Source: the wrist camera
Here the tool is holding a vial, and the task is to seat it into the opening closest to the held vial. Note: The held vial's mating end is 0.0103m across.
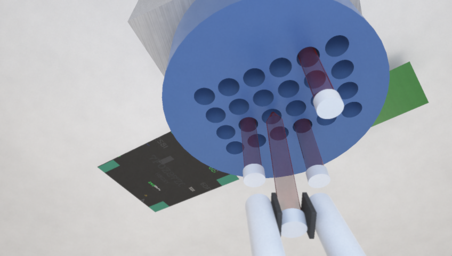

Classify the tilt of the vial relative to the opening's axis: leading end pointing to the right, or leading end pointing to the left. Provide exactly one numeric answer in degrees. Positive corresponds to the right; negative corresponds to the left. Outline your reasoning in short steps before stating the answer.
Leading end at [273, 113]
50 mm back along its center line: [282, 170]
If it were straight, that would be at [285, 173]
The difference has a component of 2.1 px to the left
At about 1.94 px/mm, that's 2.1 / 1.94 = 1.1 mm
Its rear end leans asin(1.1 / 50) = 1° that way, so its leading end points to the right
Final answer: 1

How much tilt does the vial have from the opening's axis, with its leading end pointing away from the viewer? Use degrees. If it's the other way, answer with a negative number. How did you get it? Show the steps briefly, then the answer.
Leading end at [273, 113]
50 mm back along its center line: [282, 170]
If it were straight, that would be at [285, 173]
The difference has a component of 2.7 px toward the viewer
At about 1.25 px/mm, that's 2.7 / 1.25 = 2.2 mm
Its rear end leans asin(2.2 / 50) = 3° that way, so its leading end points away from the viewer
Final answer: 3

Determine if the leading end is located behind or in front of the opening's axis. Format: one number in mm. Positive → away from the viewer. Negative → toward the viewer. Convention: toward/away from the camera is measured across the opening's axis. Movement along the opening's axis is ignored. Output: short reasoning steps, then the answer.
Leading end at [273, 113], opening at [271, 116]
Gap along the axis ≈ 1.8 mm
Pushed straight in, it lands at [272, 111]
Its miss has a component of 4.8 px toward the viewer
Scale that way ≈ 1.19 px/mm
Offset = 4.8 / 1.19 = 4.0 mm
Final answer: -4.0
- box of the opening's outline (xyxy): [261, 108, 281, 124]
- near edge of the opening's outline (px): [270, 109]
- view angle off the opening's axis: 40°
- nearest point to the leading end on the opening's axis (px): [271, 118]
